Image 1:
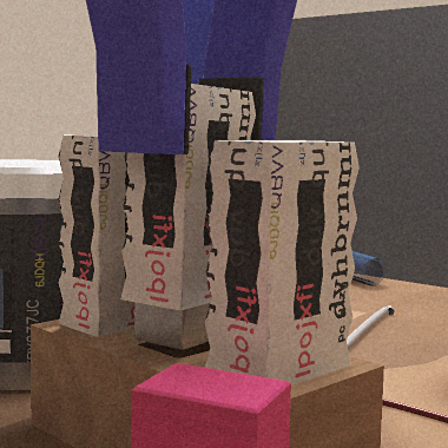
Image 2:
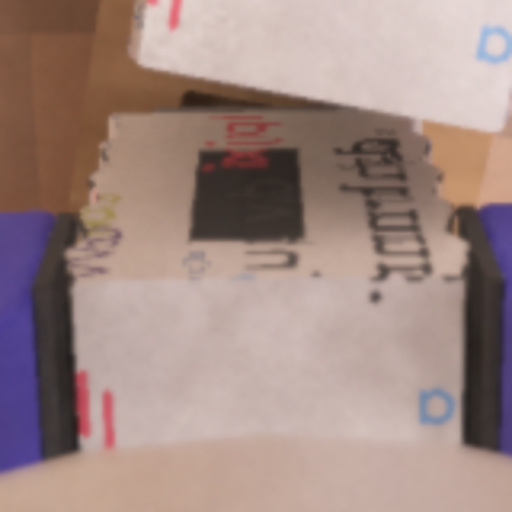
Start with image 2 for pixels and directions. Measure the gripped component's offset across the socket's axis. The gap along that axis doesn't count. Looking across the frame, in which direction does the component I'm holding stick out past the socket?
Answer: To the left.
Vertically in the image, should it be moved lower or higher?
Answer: Lower
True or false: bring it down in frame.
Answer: True
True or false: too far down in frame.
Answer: False
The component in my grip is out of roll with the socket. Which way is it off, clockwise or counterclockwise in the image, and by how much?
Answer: Counterclockwise, by 11°.
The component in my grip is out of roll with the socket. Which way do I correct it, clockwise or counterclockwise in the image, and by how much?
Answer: Clockwise, by 11°.
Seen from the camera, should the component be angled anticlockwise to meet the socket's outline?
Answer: No
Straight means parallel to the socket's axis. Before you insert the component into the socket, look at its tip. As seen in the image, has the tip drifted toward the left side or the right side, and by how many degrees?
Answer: The left side, 2 degrees
